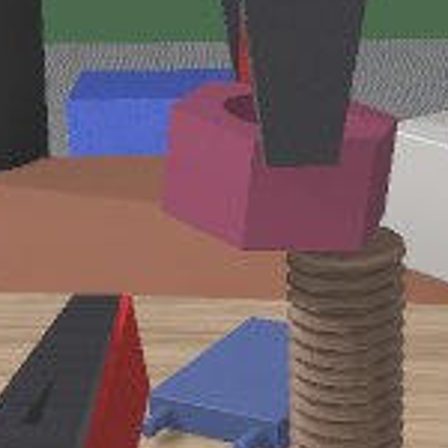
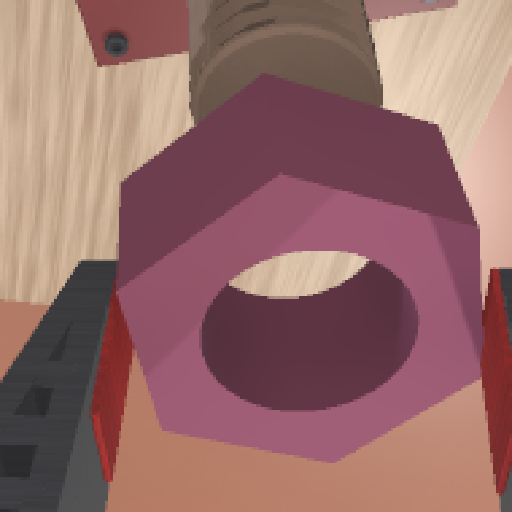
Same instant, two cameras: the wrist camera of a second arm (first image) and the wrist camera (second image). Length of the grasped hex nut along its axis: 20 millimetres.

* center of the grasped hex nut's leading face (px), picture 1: (275, 214)
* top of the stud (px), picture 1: (345, 239)
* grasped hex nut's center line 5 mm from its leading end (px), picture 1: (278, 189)
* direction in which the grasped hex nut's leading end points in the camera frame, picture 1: [-0.13, 0.92, 0.38]
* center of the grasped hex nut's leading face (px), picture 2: (291, 225)
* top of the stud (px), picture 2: (287, 109)
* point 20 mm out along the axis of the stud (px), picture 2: (302, 226)
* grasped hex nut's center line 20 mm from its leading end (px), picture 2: (309, 333)
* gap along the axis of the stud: 0.0060 m
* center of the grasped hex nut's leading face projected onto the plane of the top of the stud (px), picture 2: (287, 192)
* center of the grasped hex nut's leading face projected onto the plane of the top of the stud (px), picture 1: (276, 243)
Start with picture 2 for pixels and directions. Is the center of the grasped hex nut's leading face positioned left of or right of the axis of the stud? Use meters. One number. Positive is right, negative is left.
-0.0012
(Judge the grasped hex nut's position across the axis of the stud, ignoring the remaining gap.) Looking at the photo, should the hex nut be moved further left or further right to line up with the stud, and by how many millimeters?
Further right, 1.2 mm
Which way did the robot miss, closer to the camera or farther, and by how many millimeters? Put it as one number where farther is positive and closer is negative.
+13.6 mm
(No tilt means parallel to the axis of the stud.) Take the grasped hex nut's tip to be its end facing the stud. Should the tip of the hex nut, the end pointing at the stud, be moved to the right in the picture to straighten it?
Yes
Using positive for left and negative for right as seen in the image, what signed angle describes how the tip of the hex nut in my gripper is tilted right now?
2°
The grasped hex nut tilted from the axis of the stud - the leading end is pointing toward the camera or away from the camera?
away
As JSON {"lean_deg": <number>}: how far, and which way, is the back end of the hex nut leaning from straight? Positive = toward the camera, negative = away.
{"lean_deg": 7}
